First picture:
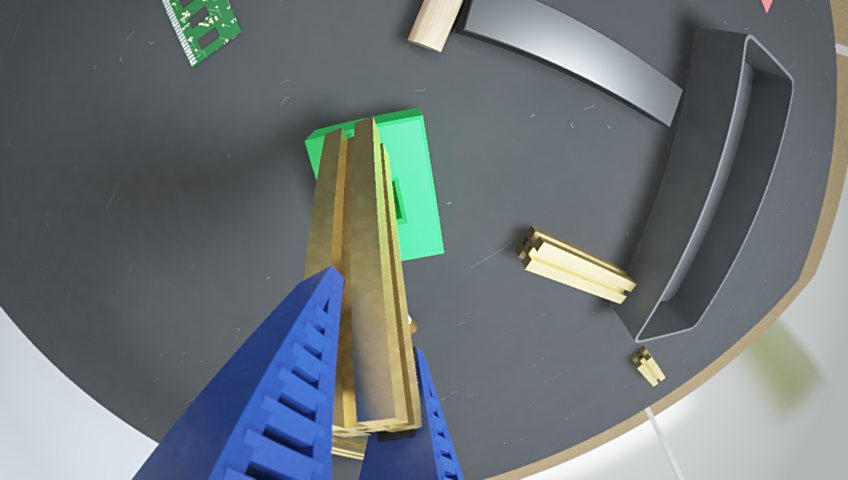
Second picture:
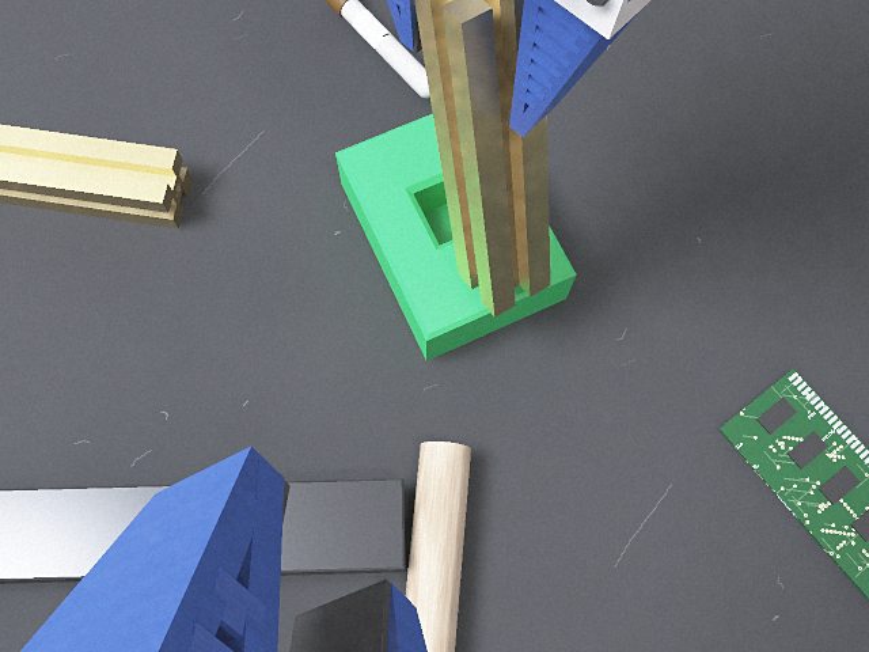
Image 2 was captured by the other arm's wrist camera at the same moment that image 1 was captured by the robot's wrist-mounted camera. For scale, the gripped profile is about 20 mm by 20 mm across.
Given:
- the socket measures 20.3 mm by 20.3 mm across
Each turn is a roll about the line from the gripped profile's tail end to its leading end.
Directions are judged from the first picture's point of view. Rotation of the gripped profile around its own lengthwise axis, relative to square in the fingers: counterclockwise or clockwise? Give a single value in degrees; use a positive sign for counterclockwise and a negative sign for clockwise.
-17

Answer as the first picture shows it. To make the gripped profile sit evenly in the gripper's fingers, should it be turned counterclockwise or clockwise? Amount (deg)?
counterclockwise, 17°
